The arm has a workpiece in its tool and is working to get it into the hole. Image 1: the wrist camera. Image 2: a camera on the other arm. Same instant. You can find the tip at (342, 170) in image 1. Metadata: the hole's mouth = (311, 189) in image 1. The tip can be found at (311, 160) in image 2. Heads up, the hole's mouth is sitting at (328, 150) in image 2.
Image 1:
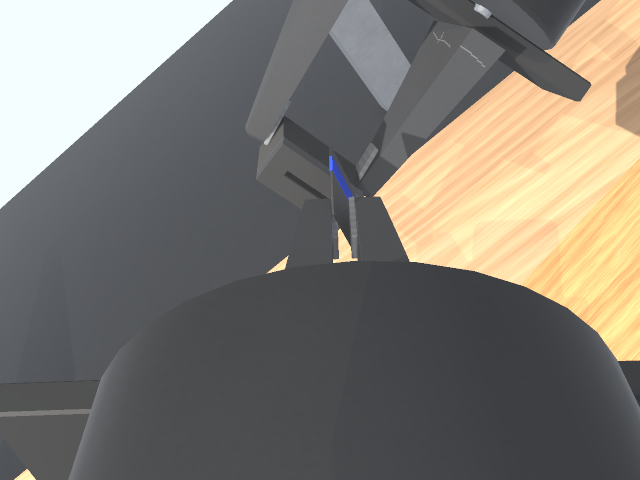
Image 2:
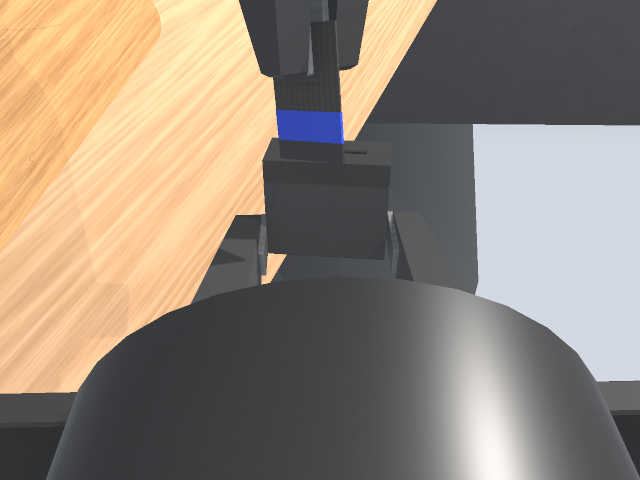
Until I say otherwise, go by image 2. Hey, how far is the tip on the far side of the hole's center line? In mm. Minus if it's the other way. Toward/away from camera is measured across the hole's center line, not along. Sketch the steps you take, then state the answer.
Image 2: tip at (311, 160), hole at (328, 150)
Image 1: tip at (342, 170), hole at (311, 189)
Let g be the gap along the axis, d the offset away from image 2's camera, and s the offset to the right in image 2
s ≈ -3.5 mm
In image 2 it looks -2.0 mm out along the axis: 0.91 g + 0.41 d + 0.01 s = -2.0
In image 1 it looks 8.4 mm across the axis (right is positive): -0.58 d - 0.82 s = 8.4
Solving: g = 2.1 mm, d = -9.5 mm
Answer: -9.5
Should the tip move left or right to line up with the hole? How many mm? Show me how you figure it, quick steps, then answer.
Tip at (311, 160), hole at (328, 150)
Gap along the axis ≈ 2.1 mm
Pushed straight in, it lands at (311, 170)
Its miss has a component of 16.7 px left
Scale that way ≈ 4.74 px/mm
Offset = 16.7 / 4.74 = 3.5 mm
Answer: 3.5 mm right
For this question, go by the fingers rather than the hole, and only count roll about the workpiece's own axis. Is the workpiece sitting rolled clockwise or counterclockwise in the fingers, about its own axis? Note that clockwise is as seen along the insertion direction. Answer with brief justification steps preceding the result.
Across its tip, its midline runs from (281, 157) to (344, 163)
Square in the fingers, that would run from (291, 154) to (333, 167)
So it's rolled about 21° counterclockwise
Answer: Counterclockwise
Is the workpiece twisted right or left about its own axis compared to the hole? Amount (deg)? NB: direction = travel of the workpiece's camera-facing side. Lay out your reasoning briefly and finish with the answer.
Across its tip, its midline runs from (281, 157) to (344, 163)
Matched to the hole, that would run from (274, 162) to (350, 159)
So it's rolled about 28° left
Answer: 28° left
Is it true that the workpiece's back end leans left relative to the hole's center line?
Yes
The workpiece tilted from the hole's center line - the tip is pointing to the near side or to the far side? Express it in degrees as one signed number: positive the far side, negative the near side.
-11
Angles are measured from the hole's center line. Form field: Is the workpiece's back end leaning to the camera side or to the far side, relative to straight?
The back end leans 11° to the far side.
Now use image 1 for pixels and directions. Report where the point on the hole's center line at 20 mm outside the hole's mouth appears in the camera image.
(314, 225)
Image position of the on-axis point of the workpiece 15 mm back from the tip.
(344, 206)
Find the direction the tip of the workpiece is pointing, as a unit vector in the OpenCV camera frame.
[-0.01, -0.66, 0.75]
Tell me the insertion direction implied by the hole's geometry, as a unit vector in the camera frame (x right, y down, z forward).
[-0.05, -0.50, 0.87]
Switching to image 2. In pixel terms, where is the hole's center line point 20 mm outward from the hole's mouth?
(329, 58)
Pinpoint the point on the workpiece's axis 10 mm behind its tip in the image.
(307, 110)
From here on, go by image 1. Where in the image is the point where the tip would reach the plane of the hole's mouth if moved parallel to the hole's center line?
(341, 167)
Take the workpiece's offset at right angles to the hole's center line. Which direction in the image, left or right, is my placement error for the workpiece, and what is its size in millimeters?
Right, 8.8 mm
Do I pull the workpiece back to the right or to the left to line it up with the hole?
left
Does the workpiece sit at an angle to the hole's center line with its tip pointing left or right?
Right
